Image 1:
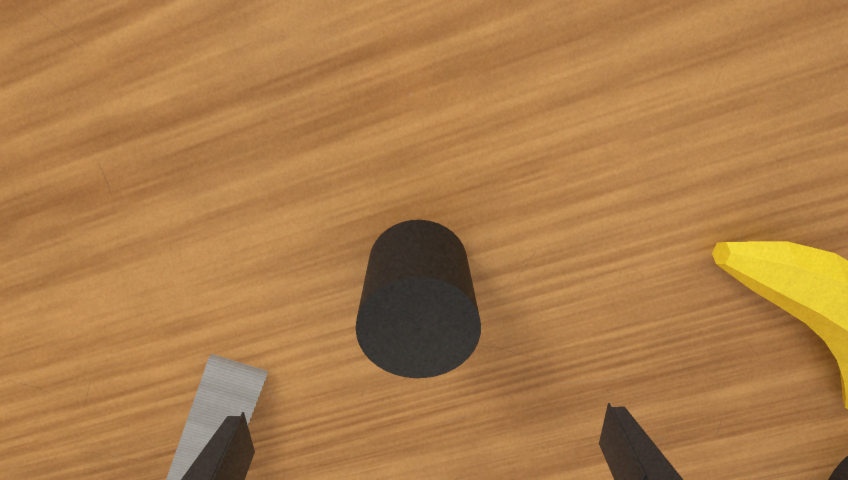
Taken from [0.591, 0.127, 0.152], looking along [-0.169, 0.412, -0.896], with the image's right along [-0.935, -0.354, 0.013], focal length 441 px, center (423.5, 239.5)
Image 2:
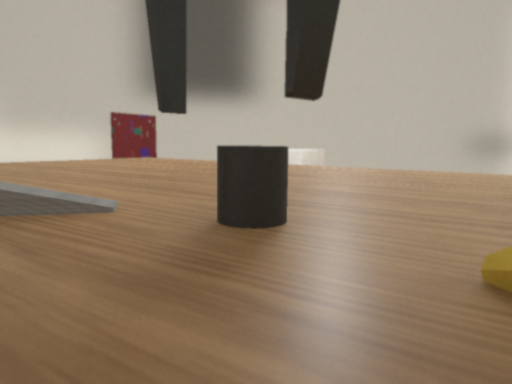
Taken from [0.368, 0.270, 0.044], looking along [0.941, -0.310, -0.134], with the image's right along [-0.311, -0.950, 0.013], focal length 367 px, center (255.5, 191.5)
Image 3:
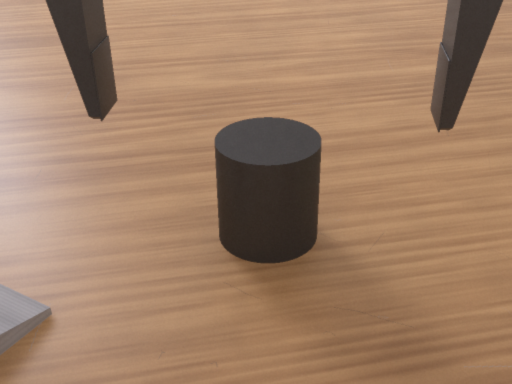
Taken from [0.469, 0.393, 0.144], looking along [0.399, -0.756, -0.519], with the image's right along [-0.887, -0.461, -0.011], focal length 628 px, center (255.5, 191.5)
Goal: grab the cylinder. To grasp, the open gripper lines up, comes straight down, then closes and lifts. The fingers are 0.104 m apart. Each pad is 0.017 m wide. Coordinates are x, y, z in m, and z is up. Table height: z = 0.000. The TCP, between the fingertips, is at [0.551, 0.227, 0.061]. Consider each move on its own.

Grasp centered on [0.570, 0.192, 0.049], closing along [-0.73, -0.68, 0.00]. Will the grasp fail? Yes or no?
Yes

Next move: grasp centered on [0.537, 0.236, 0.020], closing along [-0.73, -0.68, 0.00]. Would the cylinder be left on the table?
Yes

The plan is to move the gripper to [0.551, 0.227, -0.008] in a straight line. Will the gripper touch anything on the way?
Yes

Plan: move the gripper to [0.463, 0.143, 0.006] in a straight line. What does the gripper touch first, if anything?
The cylinder

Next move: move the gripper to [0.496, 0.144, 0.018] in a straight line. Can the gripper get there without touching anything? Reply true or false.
false

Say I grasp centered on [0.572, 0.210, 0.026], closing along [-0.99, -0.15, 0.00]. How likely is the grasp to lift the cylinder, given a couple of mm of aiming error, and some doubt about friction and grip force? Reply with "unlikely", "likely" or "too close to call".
likely

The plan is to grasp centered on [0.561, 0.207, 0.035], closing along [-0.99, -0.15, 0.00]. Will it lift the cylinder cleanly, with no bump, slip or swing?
Yes

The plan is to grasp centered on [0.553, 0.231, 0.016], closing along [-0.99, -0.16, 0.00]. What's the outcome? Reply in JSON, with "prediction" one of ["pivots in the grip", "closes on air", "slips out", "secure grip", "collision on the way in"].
{"prediction": "slips out"}

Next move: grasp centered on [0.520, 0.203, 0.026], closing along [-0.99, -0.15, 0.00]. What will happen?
A finger hits the cylinder on the way in.
